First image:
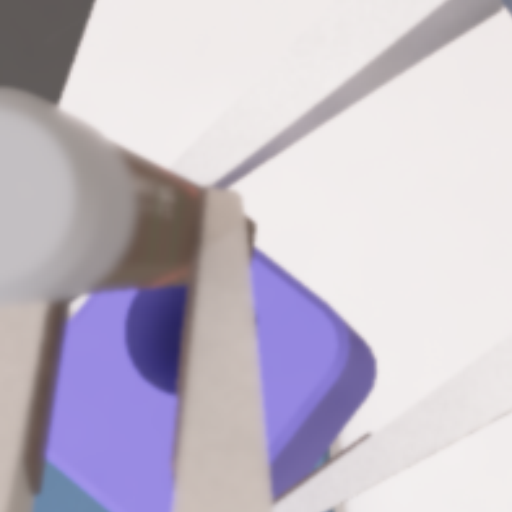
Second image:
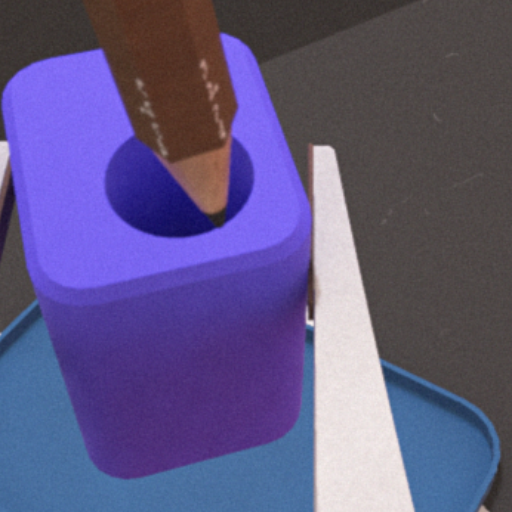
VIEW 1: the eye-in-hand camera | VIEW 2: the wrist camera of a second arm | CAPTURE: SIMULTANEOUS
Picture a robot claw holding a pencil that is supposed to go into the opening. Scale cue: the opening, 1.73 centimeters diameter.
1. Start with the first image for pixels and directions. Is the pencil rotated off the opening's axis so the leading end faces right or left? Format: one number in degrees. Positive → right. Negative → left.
-5

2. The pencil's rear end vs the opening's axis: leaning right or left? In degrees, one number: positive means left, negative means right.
-5

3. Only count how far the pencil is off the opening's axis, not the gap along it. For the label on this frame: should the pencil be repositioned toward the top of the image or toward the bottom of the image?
Bottom

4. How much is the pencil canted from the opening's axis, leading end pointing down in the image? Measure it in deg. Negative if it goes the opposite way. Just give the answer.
-7

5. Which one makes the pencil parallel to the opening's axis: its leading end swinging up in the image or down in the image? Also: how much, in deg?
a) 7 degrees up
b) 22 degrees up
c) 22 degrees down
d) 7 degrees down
d
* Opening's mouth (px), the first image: (190, 330)
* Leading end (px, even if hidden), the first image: (228, 241)
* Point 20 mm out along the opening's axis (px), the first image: (160, 314)
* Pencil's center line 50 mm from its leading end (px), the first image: (191, 234)
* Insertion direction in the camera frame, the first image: [0.09, 0.17, 0.98]
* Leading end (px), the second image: (220, 224)
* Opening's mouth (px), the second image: (179, 176)
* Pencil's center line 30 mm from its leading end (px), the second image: (153, 15)
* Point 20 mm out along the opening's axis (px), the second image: (166, 54)
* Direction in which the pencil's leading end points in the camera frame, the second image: [0.12, 0.63, 0.77]
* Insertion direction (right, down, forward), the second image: [-0.03, 0.63, 0.78]
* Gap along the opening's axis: 5.6 mm
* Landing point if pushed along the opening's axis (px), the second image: (221, 254)
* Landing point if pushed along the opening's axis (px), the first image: (235, 247)
